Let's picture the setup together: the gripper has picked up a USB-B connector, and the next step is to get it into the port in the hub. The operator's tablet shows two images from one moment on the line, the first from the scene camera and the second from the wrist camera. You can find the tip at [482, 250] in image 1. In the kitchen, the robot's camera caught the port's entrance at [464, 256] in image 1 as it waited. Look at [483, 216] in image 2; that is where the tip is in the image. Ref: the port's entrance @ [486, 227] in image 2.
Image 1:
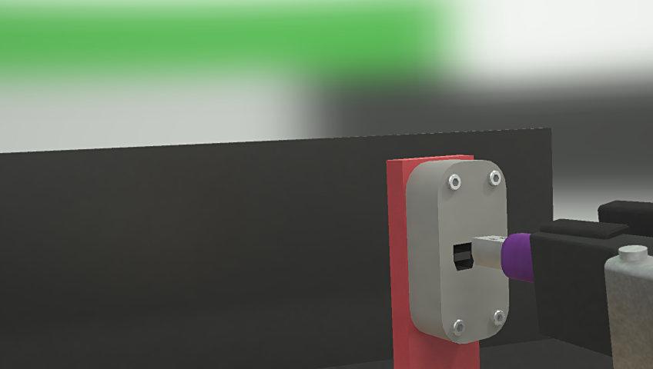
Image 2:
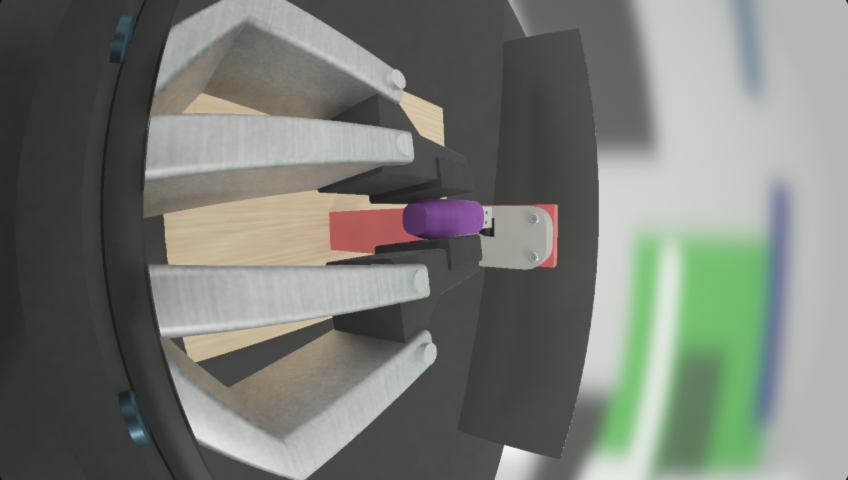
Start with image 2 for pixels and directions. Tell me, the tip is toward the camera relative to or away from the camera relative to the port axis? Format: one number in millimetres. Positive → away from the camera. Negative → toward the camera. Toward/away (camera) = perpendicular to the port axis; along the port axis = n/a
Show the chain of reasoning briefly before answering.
Image 2: tip at [483, 216], port at [486, 227]
Image 1: tip at [482, 250], port at [464, 256]
Let g be the gap along the axis, d the offset away from image 2's camera, and s the offset downward in image 2
s ≈ -4.5 mm
In image 2 it looks 0.8 mm out along the axis: 0.4 g + 0.92 d + 0.04 s = 0.8
In image 1 it looks 4.3 mm out along the axis: 0.7 g + 0.23 d + 0.68 s = 4.3
Solving: g = 11.9 mm, d = -4.1 mm
Answer: -4.1

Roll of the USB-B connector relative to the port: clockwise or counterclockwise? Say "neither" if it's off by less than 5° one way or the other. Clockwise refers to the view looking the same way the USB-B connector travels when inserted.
neither

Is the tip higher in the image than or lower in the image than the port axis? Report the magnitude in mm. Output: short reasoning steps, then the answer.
Tip at [483, 216], port at [486, 227]
Gap along the axis ≈ 11.9 mm
Pushed straight in, it lands at [494, 216]
Its miss has a component of 10.2 px up in the image
Scale that way ≈ 2.28 px/mm
Offset = 10.2 / 2.28 = 4.5 mm
Answer: higher, 4.5 mm

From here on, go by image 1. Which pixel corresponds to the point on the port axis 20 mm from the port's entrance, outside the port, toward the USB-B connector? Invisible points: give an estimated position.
[517, 265]

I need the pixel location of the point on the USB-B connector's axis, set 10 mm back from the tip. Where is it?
[510, 254]

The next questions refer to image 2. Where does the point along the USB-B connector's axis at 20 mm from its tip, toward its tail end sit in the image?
[460, 217]

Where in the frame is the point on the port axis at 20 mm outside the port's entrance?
[466, 229]

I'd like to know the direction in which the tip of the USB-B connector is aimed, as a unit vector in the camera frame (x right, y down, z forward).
[0.58, -0.08, 0.81]

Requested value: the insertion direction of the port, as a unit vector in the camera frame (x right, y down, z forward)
[0.58, -0.08, 0.81]

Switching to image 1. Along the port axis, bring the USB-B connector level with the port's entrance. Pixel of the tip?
[451, 245]
